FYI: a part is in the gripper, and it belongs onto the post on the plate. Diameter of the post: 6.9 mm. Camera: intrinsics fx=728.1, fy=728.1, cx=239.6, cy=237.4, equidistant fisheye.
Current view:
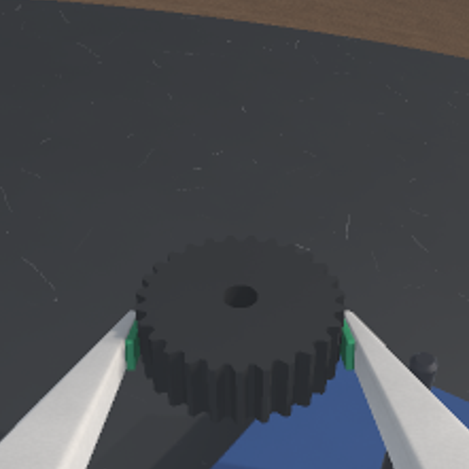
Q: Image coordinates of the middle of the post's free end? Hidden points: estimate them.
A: [425, 359]
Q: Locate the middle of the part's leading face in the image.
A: [240, 349]
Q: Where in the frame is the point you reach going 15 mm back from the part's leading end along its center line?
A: [240, 299]
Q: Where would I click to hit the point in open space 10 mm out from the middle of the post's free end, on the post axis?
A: [433, 327]
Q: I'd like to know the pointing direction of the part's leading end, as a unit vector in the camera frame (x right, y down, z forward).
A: [0.00, 0.81, 0.58]
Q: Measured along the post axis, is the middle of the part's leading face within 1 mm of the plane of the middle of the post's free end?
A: Yes
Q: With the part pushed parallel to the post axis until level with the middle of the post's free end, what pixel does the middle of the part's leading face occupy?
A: [240, 351]
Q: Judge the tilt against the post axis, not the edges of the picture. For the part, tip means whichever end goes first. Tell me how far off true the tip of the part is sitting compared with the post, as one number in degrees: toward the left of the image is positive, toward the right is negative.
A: -2°
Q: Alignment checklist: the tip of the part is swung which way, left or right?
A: right
